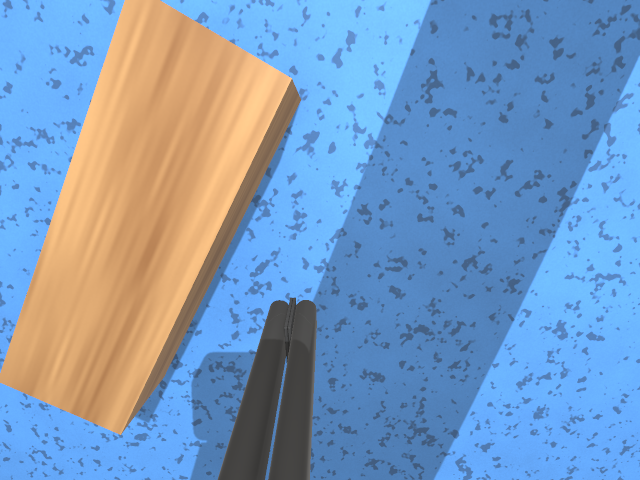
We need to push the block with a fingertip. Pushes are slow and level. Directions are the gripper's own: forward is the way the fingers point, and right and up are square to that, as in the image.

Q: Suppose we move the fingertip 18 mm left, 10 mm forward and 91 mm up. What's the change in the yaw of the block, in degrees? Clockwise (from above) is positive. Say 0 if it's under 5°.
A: -20

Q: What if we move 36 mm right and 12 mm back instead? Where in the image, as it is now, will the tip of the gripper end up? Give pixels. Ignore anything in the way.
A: (398, 333)
